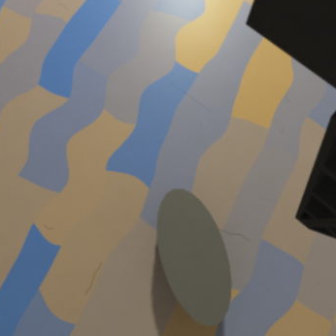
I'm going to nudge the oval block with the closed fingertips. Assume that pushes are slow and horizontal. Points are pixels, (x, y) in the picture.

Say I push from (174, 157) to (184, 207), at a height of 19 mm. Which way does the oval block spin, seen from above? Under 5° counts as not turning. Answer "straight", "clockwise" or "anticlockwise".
straight

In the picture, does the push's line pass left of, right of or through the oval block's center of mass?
Through it

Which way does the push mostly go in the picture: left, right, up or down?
down
